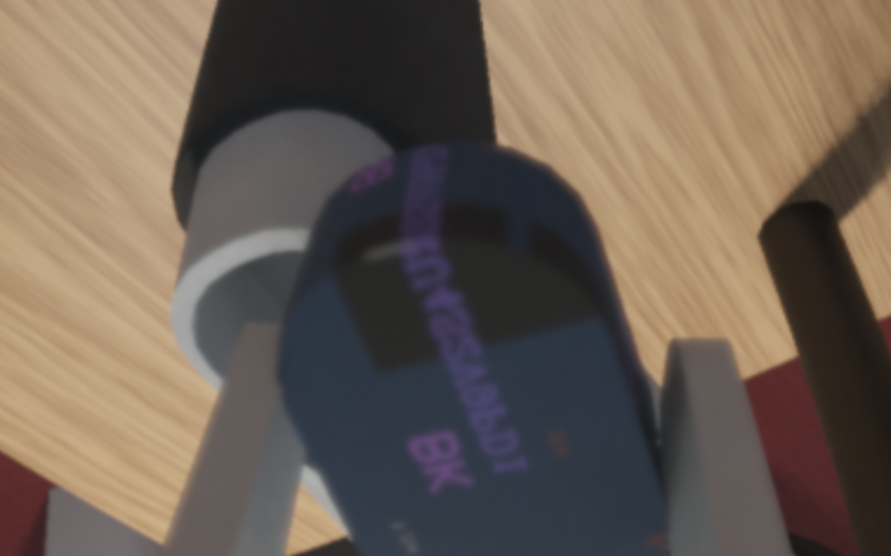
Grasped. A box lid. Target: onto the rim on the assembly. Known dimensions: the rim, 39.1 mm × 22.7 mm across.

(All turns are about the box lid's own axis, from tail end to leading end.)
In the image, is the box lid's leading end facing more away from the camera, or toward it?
Away

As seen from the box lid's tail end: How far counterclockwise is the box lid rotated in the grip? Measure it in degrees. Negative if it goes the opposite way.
20

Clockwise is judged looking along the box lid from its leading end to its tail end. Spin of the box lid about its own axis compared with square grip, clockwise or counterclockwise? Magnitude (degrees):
Clockwise, 20 degrees
